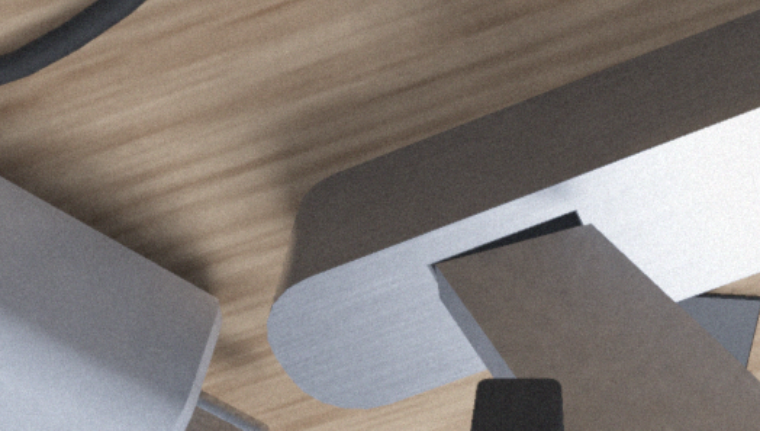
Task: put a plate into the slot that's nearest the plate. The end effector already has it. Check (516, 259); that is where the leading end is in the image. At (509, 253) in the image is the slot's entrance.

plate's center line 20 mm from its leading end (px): (576, 328)
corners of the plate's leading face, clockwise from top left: (434, 263), (590, 222), (593, 255), (438, 297)
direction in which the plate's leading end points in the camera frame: [-0.42, -0.28, 0.86]
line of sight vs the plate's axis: 33°
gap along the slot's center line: 0.0116 m
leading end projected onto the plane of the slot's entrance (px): (515, 210)
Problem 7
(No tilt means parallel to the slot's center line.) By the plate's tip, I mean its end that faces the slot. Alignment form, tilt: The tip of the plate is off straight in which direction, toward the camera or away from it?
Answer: The tip is off straight by 10° away from the camera.
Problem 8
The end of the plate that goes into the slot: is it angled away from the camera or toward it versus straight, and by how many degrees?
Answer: Away from the camera, 10°
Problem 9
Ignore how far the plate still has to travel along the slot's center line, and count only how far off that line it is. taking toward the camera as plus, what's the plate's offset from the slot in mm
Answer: +7.5 mm
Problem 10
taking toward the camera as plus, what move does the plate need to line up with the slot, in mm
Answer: -7.5 mm
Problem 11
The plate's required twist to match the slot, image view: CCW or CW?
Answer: CCW
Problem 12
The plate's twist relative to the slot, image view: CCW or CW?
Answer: CW
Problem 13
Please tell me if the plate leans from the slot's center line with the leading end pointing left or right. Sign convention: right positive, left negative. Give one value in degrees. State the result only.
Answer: -21
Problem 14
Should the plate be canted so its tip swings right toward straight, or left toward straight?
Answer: Right
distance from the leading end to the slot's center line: 0.0076 m
